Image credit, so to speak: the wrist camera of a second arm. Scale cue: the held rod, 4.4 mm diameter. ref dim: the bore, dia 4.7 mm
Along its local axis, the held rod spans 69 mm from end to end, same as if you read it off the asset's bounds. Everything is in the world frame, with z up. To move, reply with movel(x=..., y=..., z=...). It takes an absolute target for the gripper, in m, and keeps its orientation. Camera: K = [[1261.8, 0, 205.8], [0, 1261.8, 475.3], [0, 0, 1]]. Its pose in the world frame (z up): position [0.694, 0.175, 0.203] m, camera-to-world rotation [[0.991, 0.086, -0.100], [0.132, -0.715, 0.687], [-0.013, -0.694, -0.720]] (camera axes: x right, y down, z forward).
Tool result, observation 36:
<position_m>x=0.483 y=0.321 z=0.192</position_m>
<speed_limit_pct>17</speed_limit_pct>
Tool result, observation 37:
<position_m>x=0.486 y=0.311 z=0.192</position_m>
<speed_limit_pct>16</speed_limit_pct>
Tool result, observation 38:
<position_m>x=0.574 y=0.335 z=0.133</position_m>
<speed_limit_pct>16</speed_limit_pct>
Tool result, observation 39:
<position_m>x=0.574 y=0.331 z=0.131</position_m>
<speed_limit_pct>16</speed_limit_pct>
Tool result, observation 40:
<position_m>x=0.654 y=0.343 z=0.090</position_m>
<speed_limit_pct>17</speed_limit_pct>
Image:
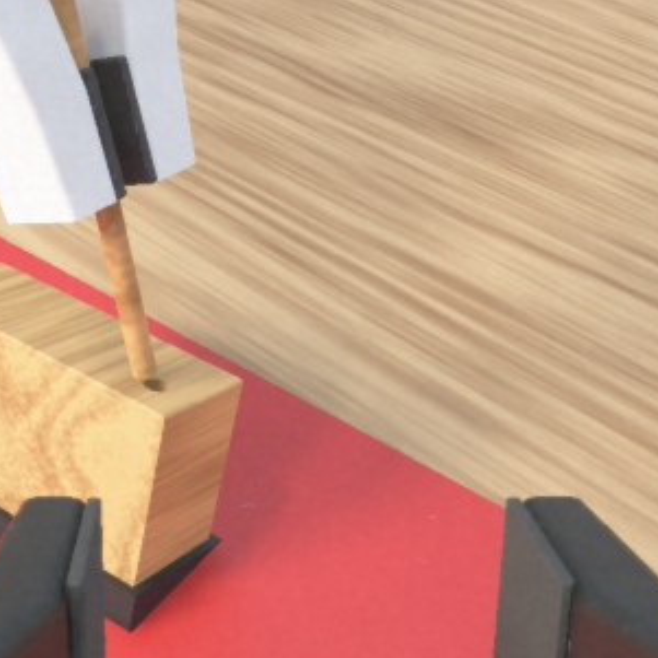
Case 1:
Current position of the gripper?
x=0.654 y=0.343 z=0.090
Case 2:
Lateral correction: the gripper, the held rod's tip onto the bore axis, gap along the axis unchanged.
movel(x=0.656, y=0.341, z=0.090)
